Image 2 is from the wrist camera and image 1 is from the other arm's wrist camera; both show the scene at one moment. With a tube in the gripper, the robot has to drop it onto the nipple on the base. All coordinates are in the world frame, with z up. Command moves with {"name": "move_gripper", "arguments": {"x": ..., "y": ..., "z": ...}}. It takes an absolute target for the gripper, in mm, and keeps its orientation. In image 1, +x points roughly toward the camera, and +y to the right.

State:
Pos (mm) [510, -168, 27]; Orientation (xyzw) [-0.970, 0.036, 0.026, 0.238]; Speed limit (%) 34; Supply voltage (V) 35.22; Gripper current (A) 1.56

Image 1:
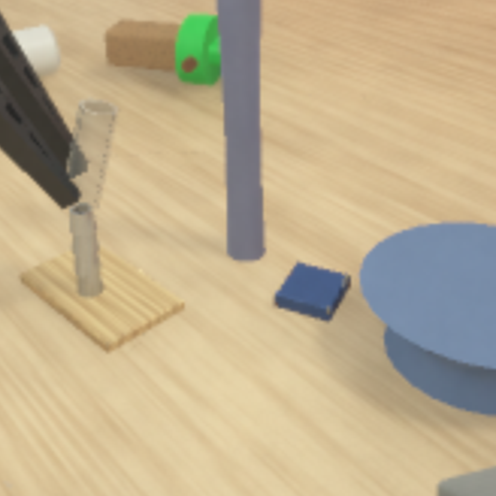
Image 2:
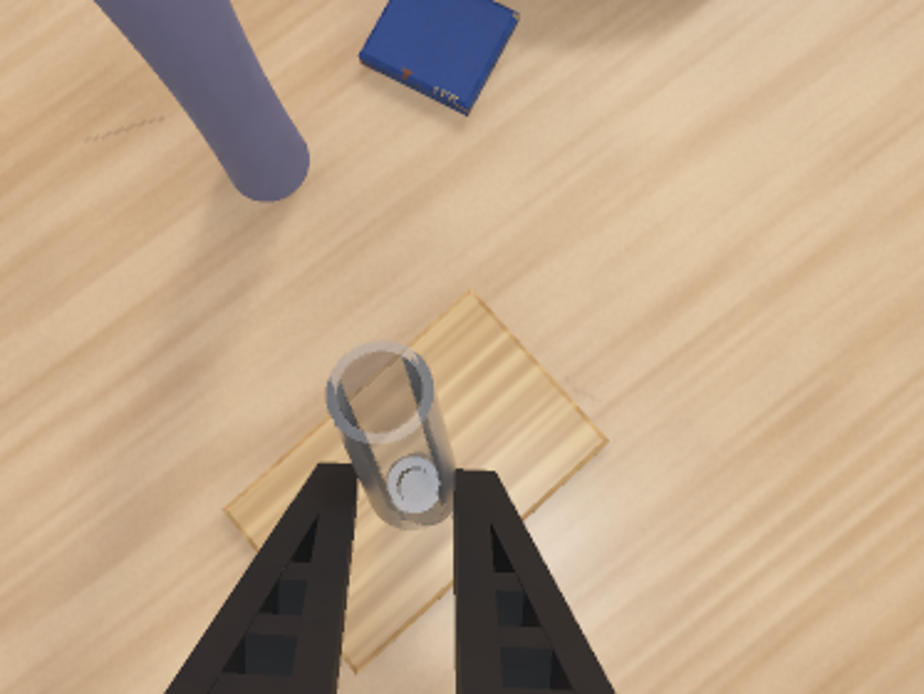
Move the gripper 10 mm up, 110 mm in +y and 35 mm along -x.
{"name": "move_gripper", "arguments": {"x": 475, "y": -58, "z": 37}}

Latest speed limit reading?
34%
